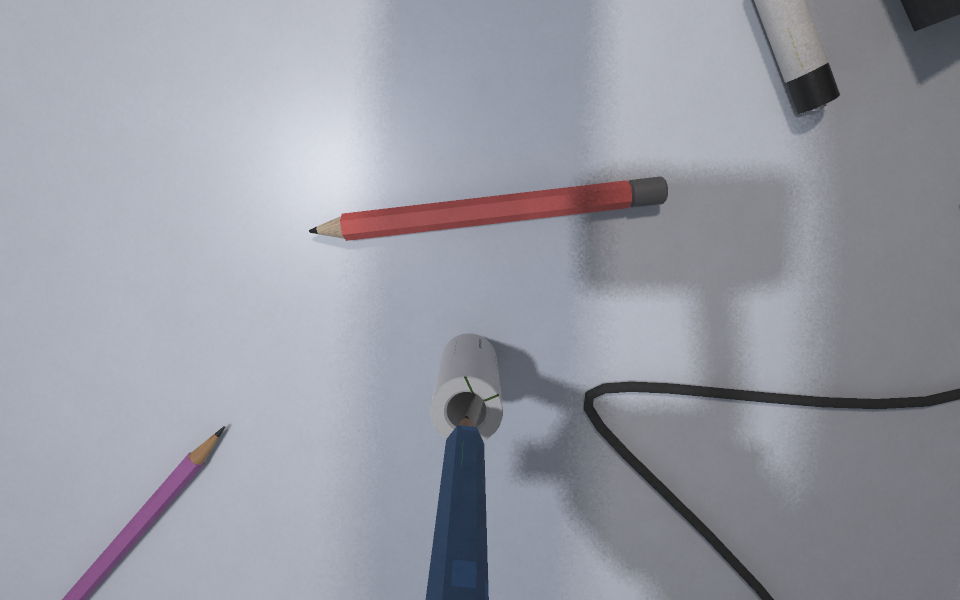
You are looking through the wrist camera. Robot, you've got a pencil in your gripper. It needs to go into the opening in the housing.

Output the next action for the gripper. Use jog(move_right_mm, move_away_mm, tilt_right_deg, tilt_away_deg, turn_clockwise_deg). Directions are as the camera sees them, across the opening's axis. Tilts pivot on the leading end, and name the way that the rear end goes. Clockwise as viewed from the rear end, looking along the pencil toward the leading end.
jog(0.0, -0.7, 0, 0, 0)
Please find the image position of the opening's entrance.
(466, 411)
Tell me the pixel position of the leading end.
(466, 417)
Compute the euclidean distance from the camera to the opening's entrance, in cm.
17.2 cm
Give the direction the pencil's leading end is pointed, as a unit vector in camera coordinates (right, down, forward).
[-0.01, -0.19, 0.98]
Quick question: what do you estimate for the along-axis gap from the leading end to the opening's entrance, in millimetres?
2.9 mm
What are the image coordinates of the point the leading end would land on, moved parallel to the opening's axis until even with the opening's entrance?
(466, 413)
